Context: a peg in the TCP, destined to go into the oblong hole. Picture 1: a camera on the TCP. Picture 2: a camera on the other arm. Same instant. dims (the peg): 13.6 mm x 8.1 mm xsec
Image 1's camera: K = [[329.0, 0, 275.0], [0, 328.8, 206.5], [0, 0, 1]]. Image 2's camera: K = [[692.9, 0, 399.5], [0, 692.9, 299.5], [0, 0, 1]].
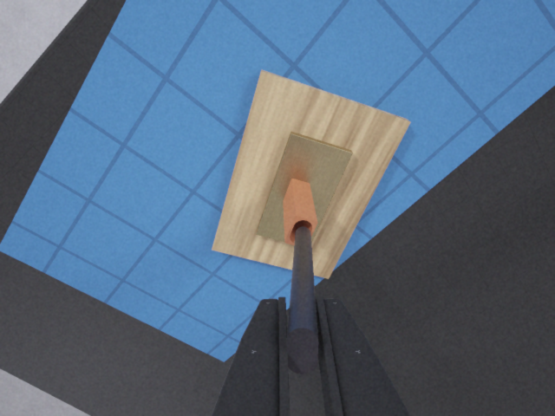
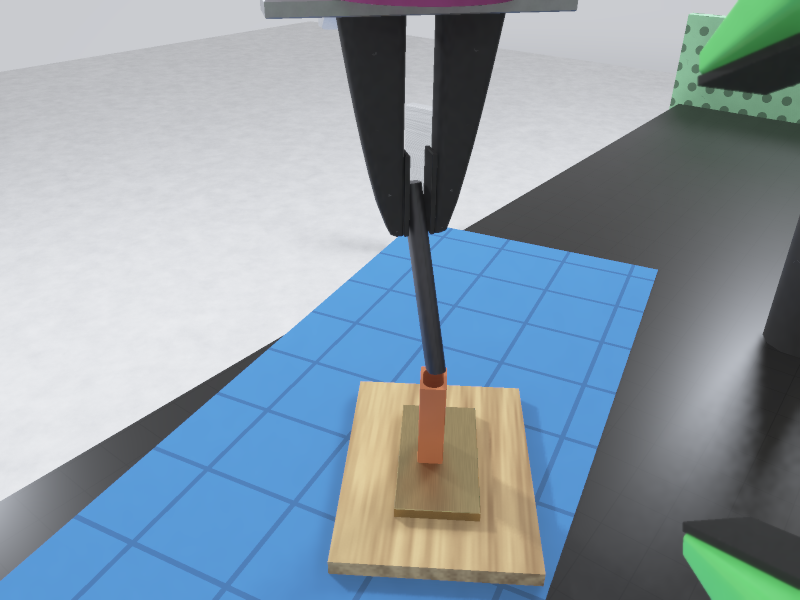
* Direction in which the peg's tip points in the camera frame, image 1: [0.08, -0.23, 0.97]
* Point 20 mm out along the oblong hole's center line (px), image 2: (435, 342)
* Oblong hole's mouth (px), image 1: (300, 232)
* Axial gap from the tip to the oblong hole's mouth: 5.2 mm
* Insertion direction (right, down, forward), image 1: [0.00, -0.50, 0.87]
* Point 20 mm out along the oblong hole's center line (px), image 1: (303, 256)
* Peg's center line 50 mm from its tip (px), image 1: (302, 284)
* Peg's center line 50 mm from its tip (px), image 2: (421, 265)

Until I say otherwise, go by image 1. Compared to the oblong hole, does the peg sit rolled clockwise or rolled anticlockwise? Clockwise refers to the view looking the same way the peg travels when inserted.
Anticlockwise
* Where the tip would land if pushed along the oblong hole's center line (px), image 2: (435, 378)
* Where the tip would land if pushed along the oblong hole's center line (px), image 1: (302, 233)

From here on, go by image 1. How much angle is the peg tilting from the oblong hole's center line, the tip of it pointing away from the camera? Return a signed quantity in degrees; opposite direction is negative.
16.8

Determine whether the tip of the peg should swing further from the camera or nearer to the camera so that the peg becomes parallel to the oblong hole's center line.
Nearer
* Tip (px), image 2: (435, 369)
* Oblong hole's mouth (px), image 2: (433, 377)

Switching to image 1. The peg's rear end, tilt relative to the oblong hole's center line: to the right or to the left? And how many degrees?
Left, 2.5°

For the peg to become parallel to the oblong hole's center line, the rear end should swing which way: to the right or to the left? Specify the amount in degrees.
Right, 2.5°
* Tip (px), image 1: (302, 239)
